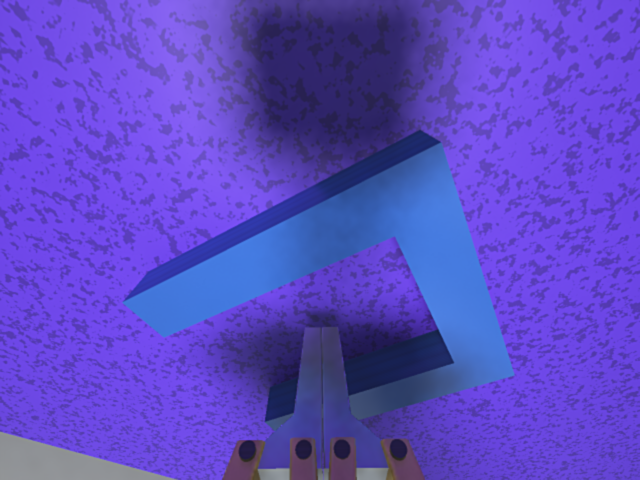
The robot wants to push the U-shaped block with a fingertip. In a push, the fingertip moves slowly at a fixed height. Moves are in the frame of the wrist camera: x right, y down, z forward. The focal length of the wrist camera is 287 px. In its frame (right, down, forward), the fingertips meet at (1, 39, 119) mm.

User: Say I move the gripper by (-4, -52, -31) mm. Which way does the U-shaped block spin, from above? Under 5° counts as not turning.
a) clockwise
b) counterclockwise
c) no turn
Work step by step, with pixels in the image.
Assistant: The push goes from (321, 335) to (309, 200).
In the image, it goes mostly up.
The center of mass is at (360, 315). Projected to the push's height, it's at (360, 321).
The push's line passes left of the center of mass.
Pushing up, left of the center of mass, turns it clockwise.
Answer: a

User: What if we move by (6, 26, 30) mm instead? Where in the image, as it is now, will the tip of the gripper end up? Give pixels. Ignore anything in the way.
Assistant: (332, 366)

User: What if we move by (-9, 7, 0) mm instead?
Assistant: (300, 352)

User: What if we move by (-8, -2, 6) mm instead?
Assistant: (303, 326)

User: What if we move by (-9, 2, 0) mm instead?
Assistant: (301, 340)

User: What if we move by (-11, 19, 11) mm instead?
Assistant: (297, 368)
